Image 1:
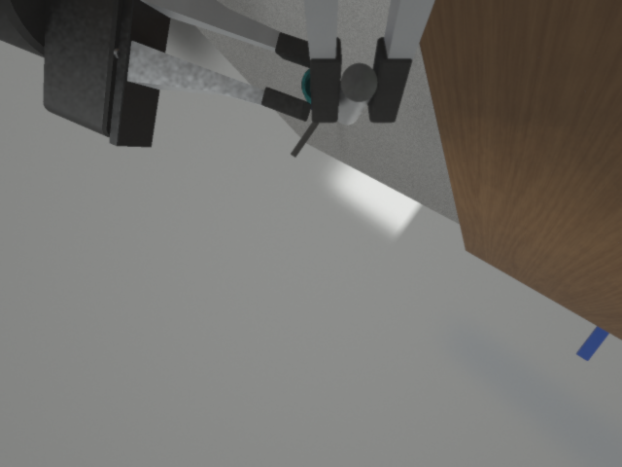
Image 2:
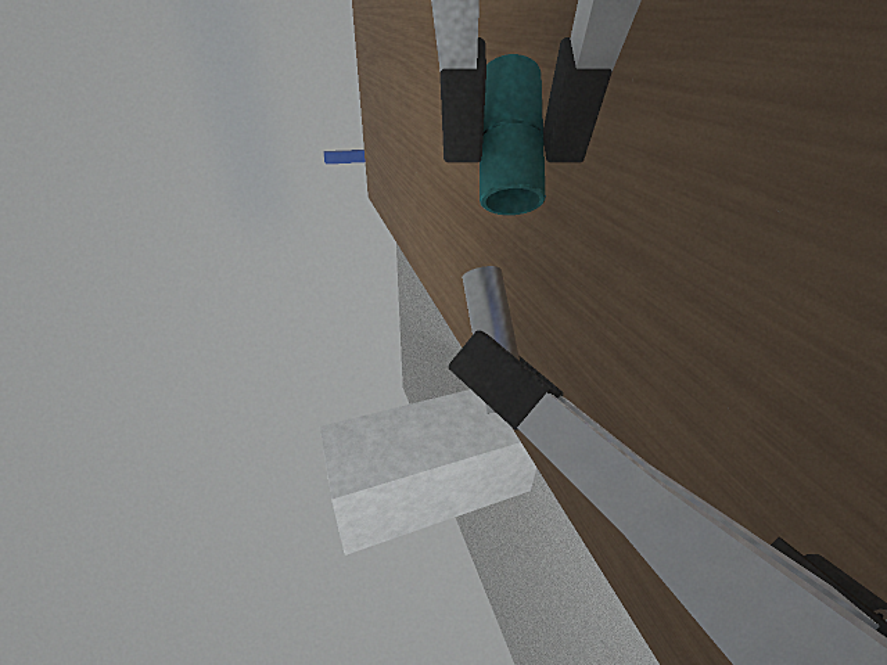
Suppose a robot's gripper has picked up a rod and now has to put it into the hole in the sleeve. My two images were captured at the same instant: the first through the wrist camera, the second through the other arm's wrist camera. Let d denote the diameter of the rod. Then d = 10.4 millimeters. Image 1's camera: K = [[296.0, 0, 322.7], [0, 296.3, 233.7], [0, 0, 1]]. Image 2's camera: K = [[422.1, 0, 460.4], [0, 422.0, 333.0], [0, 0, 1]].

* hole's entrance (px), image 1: (318, 85)
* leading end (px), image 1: (346, 111)
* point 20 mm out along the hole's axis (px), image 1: (319, 78)
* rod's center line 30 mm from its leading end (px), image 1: (356, 88)
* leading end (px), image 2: (481, 274)
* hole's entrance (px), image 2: (512, 201)
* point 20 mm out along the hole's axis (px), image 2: (514, 284)
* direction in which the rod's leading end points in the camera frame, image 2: [-0.17, -0.96, 0.22]
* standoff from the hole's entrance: 13.2 mm
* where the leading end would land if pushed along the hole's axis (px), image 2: (481, 226)
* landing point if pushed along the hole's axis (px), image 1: (344, 112)
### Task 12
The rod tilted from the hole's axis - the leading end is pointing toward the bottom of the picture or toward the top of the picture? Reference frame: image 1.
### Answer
down
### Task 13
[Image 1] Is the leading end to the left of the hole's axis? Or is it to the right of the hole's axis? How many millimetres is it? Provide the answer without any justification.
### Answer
right, 11.1 mm
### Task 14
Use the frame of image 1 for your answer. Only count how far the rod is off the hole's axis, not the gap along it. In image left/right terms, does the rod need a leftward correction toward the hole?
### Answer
Yes
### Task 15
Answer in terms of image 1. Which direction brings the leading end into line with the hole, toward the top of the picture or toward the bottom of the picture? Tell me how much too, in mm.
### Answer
up, 10.9 mm
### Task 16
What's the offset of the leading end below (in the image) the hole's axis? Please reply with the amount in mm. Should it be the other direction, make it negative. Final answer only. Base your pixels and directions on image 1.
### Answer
10.9
